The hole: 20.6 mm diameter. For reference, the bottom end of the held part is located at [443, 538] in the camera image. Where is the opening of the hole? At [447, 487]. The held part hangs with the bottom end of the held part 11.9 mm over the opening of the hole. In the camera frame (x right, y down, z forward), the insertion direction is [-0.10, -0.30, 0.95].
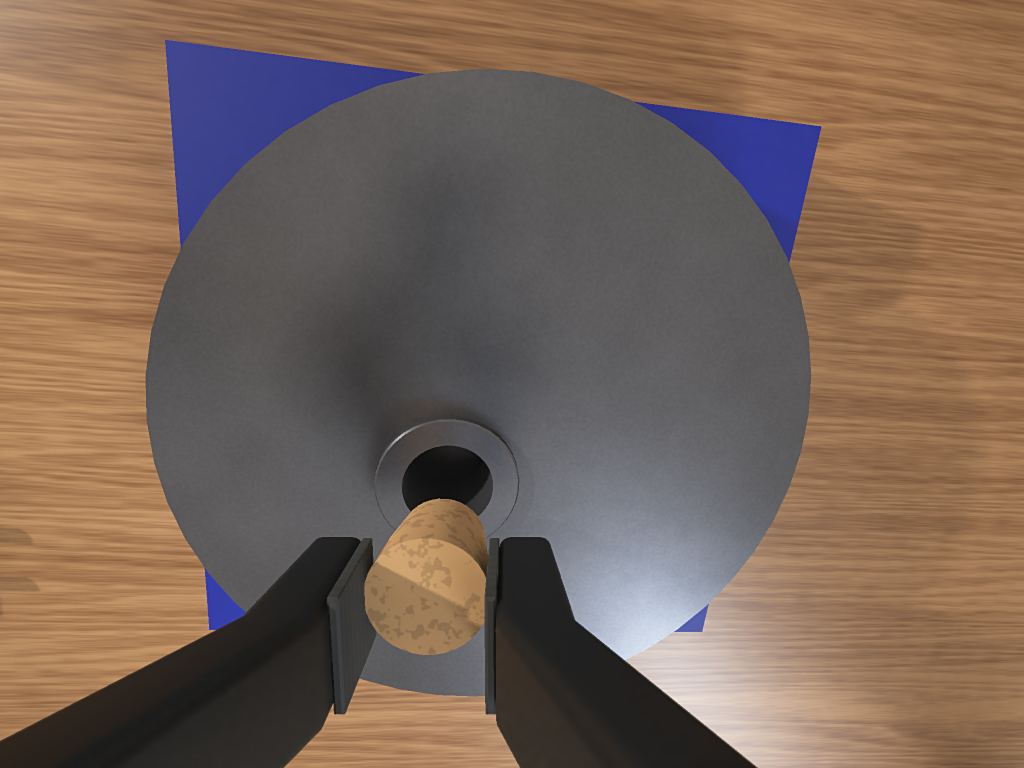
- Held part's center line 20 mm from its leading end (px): [428, 590]
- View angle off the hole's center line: 28°
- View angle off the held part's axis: 26°
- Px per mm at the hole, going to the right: 4.4
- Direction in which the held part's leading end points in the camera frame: [0.00, -0.17, 0.99]
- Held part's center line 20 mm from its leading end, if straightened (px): [441, 603]
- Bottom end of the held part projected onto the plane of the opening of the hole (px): [443, 509]

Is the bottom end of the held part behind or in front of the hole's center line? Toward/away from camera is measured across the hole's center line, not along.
Behind

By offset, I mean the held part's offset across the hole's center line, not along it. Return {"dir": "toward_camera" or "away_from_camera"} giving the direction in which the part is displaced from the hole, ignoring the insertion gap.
{"dir": "away_from_camera"}

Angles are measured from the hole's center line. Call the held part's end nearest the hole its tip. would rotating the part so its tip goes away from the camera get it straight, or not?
no

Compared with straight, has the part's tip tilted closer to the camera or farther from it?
Farther from the camera.

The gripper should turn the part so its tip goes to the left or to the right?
So the tip goes to the left.

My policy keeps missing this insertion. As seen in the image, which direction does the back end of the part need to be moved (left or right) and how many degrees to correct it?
Right, 6 degrees
